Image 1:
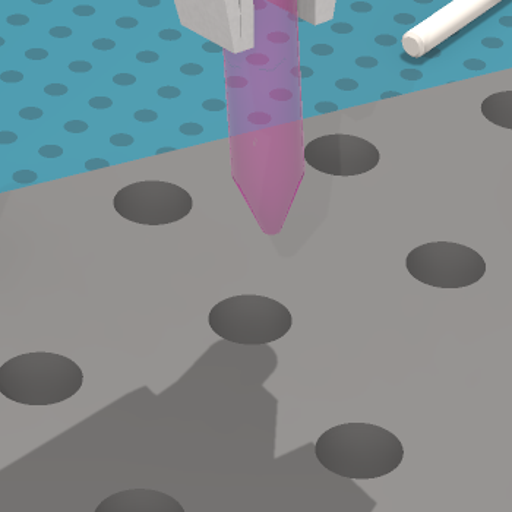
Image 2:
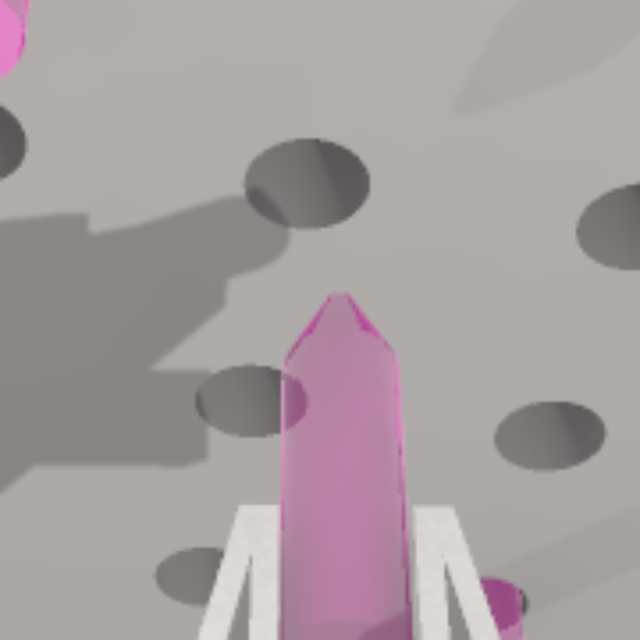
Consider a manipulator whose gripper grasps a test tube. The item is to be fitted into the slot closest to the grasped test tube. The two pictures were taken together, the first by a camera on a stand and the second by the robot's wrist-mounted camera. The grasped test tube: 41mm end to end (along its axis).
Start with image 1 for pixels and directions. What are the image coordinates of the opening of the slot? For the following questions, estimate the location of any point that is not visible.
(250, 319)

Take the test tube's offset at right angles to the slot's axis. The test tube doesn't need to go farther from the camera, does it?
No, it doesn't.

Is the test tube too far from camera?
Yes

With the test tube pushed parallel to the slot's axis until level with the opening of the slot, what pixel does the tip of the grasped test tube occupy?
(268, 314)

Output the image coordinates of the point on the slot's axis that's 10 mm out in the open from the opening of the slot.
(252, 262)

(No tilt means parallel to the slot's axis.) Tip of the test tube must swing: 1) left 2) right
1

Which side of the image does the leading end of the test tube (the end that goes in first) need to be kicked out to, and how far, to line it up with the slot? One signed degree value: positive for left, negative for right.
4.7°

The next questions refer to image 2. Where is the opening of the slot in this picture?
(307, 185)

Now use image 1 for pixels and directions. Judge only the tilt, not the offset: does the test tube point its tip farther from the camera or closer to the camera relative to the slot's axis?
closer

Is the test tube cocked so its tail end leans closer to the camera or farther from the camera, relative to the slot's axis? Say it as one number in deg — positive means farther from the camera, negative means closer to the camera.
5.5

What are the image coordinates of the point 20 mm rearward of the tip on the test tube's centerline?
(264, 101)

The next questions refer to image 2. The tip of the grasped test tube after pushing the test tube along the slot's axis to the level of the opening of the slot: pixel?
(337, 189)

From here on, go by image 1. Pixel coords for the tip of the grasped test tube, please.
(271, 230)

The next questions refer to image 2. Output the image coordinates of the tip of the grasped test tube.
(339, 303)

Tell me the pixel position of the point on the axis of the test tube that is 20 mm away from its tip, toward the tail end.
(342, 461)

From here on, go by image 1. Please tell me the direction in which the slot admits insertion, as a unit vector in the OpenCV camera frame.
[-0.07, 0.78, 0.63]
